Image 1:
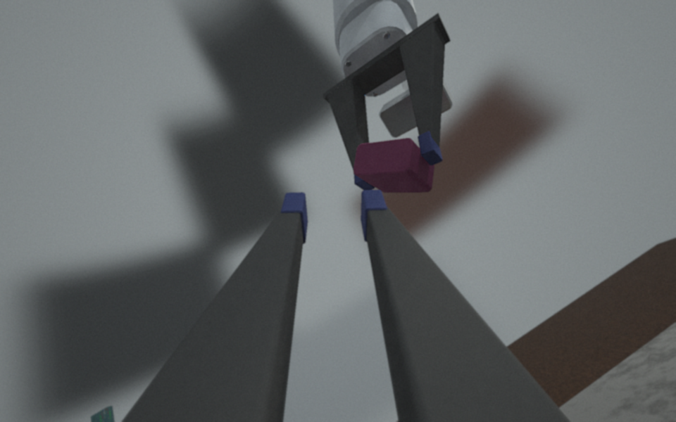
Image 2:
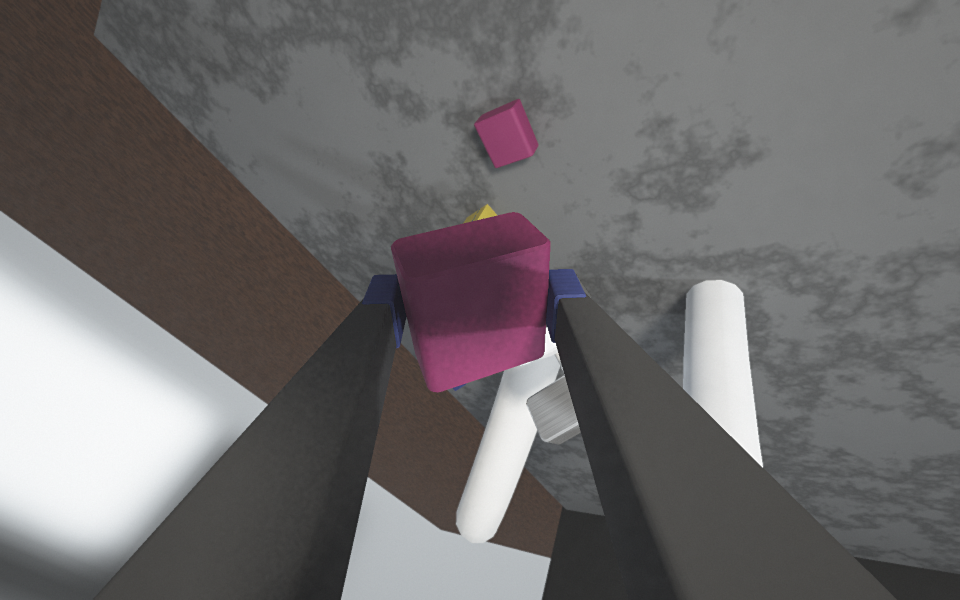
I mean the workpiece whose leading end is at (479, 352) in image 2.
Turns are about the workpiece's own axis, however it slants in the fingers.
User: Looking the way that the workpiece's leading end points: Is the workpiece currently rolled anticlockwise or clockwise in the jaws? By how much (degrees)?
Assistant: 19.2 degrees anticlockwise
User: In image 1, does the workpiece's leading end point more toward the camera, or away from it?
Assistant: toward
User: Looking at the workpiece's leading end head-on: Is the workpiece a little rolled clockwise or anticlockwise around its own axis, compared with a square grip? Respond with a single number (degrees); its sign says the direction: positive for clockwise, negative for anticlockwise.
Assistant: 19.2
